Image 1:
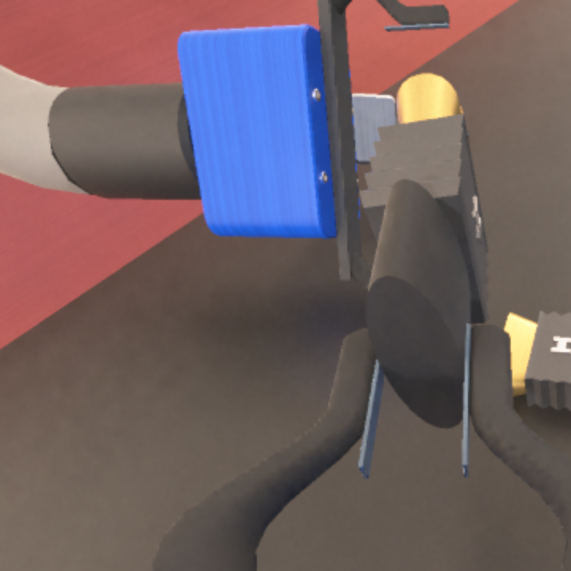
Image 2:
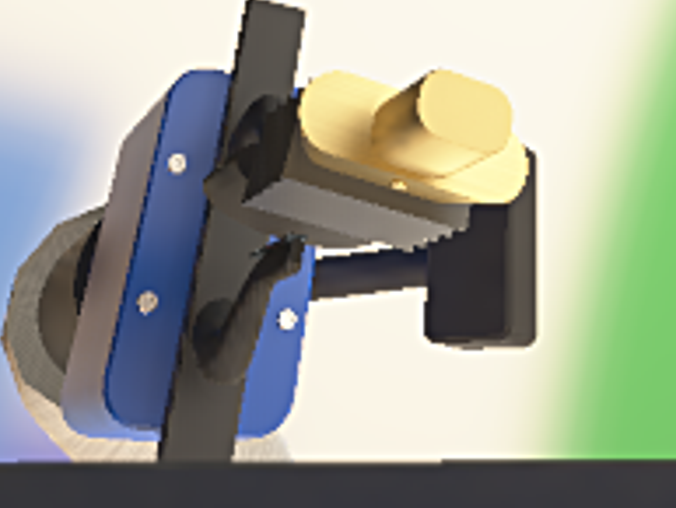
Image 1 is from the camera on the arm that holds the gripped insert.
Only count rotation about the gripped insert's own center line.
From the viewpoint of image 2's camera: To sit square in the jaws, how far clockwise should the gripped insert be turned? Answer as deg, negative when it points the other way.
-6

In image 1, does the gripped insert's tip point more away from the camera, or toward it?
Away

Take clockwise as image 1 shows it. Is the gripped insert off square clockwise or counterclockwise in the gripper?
Counterclockwise

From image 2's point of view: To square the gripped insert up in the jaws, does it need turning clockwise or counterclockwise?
Counterclockwise
